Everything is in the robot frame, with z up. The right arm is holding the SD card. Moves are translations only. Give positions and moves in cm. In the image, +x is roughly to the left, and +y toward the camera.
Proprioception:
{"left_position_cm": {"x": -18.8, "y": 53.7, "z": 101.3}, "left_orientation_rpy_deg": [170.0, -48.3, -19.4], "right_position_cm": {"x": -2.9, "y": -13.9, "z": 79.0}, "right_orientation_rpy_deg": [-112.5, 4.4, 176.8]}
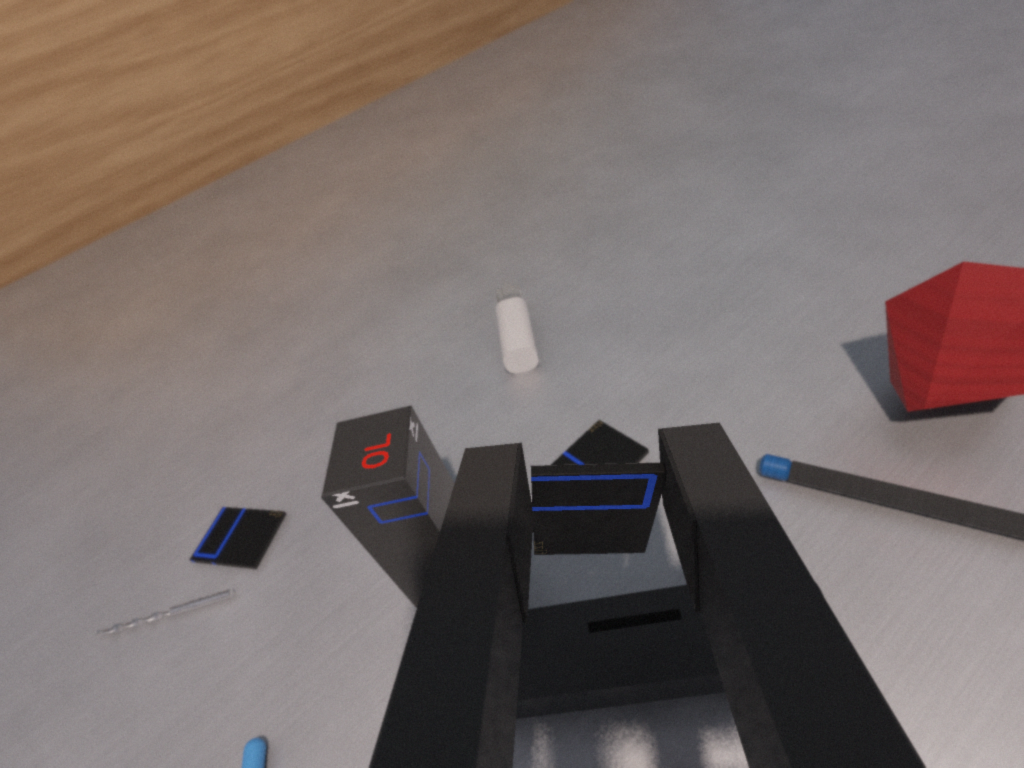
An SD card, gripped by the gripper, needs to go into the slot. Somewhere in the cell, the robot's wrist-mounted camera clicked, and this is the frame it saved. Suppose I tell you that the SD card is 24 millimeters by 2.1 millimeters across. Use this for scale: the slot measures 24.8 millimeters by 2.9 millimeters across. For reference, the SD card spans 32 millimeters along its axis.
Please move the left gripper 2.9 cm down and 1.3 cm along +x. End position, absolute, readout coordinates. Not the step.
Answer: {"x": -17.5, "y": 53.7, "z": 98.4}
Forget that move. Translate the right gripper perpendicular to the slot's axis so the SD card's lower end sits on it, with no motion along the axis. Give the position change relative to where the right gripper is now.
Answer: {"x": -0.6, "y": 0.0, "z": 0.0}
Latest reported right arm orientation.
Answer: [-112.5, 4.4, 176.8]
